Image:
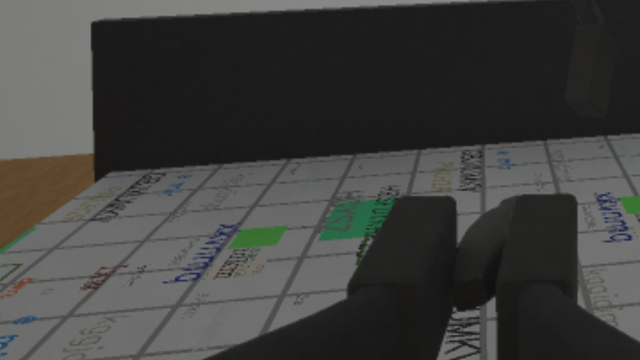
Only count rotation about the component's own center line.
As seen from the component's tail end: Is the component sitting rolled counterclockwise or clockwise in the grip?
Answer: Counterclockwise
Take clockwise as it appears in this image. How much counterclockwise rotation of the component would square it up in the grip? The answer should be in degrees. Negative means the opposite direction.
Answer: -16.8
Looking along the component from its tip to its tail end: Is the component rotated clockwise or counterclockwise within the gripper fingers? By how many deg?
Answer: Clockwise, 16.8°
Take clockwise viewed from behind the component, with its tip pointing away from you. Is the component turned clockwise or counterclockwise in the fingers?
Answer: Counterclockwise
